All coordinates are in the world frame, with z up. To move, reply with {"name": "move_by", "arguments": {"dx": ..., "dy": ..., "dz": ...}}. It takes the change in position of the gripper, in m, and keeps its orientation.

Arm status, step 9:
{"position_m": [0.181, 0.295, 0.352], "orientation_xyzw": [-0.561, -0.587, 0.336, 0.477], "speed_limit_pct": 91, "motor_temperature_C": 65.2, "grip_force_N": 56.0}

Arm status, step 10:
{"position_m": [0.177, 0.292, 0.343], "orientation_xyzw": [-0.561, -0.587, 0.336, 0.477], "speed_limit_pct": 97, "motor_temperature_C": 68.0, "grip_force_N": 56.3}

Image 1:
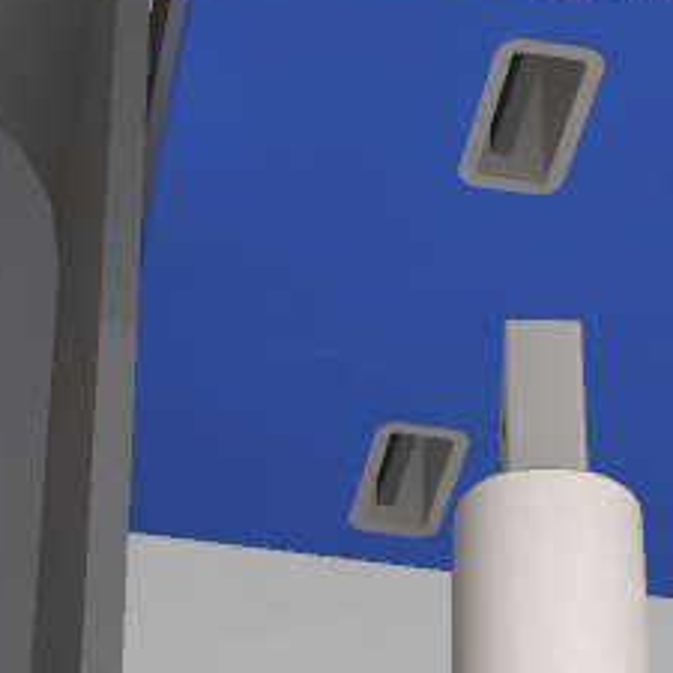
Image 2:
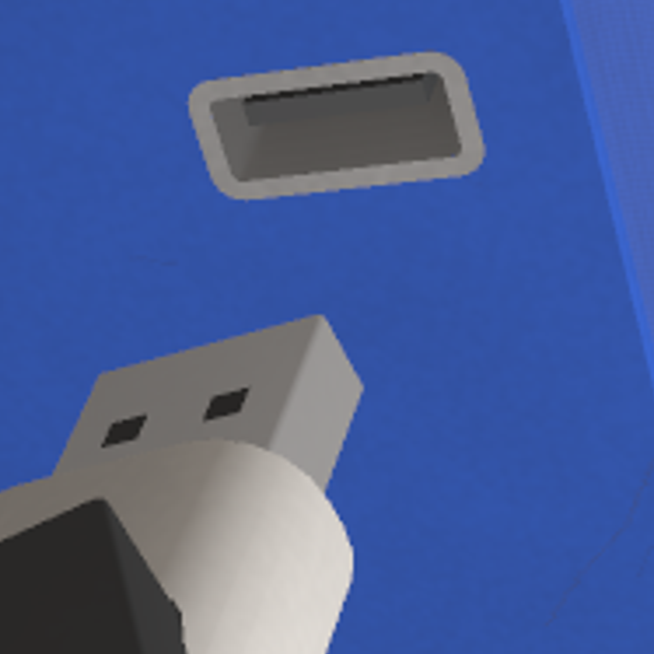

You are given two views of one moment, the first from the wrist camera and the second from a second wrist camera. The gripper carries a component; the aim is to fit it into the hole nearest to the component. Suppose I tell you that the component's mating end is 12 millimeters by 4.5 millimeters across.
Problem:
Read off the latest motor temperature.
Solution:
68.0 C
